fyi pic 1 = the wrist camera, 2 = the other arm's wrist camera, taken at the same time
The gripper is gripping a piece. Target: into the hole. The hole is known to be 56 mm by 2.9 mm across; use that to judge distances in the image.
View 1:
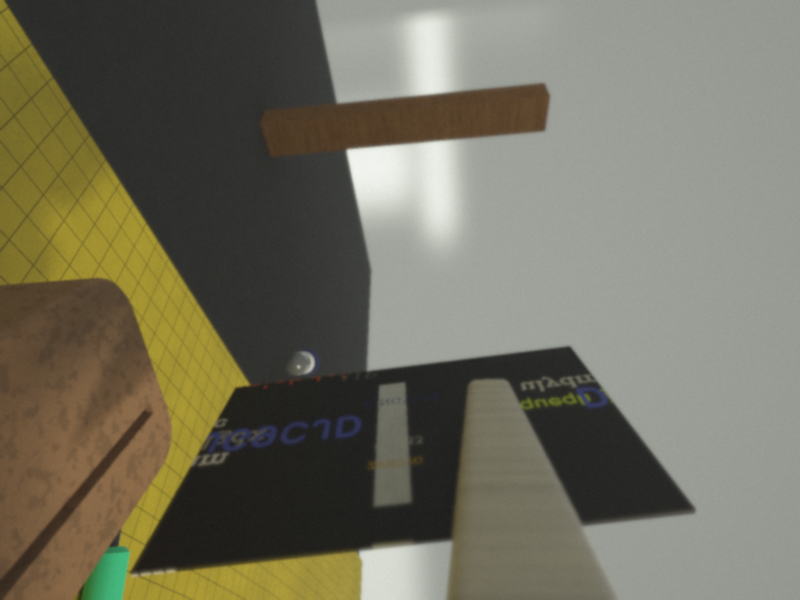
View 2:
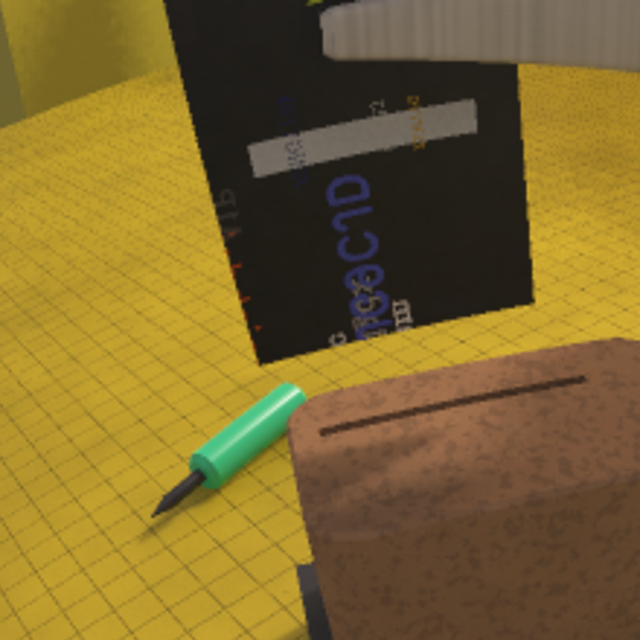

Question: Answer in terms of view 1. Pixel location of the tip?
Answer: [195, 458]
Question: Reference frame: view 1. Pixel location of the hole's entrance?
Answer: [77, 498]
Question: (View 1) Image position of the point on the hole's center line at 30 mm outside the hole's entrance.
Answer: [231, 491]
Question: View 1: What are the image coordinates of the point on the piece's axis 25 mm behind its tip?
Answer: [316, 443]
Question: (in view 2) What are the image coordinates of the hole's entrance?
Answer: [455, 403]
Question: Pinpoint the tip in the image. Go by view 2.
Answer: [396, 331]
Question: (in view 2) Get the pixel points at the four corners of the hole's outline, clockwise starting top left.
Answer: [318, 429], [583, 375], [588, 382], [320, 436]
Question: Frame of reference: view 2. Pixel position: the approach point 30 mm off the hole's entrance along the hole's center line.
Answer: [444, 271]
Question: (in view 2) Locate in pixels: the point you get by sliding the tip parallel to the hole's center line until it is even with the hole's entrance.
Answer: [406, 412]
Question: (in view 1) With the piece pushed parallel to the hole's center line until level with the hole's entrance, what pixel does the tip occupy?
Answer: [108, 462]
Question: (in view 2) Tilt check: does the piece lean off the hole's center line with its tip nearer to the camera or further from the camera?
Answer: further
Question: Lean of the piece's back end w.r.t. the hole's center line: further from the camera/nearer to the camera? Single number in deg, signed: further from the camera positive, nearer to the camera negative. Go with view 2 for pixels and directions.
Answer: -2.6
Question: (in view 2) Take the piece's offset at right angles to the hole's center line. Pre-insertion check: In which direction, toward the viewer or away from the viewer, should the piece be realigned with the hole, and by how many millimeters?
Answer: Away from the viewer, 1.1 mm
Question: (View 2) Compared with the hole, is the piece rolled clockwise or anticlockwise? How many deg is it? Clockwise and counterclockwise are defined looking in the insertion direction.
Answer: 2.6° clockwise
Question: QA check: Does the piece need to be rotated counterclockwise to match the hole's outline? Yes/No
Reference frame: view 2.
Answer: Yes
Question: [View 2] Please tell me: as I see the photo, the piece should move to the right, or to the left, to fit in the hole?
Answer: To the right
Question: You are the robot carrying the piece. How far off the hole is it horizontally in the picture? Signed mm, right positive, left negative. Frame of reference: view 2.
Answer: -9.9 mm
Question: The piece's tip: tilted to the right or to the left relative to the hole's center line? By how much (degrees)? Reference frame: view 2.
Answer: 2.9° right
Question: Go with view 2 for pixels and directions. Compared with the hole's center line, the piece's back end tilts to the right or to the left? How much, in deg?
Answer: 2.9° left
